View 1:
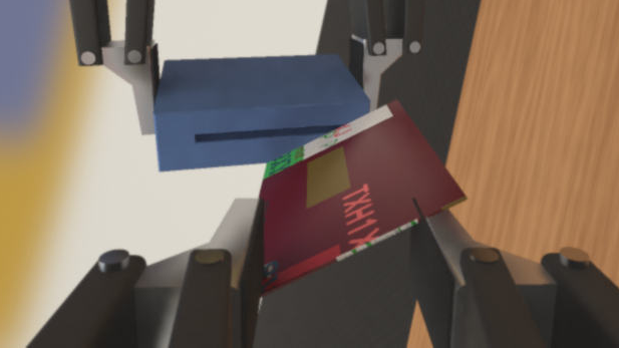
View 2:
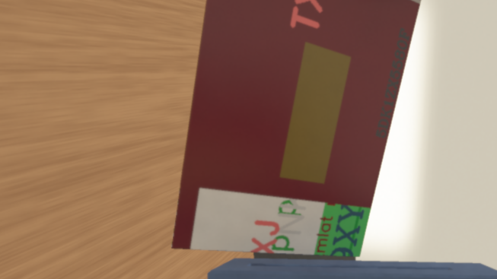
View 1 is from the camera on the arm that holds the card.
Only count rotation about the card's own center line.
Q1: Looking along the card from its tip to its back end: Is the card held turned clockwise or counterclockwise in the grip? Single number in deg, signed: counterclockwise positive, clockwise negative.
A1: -27.4

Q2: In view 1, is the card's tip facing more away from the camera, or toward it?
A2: Away
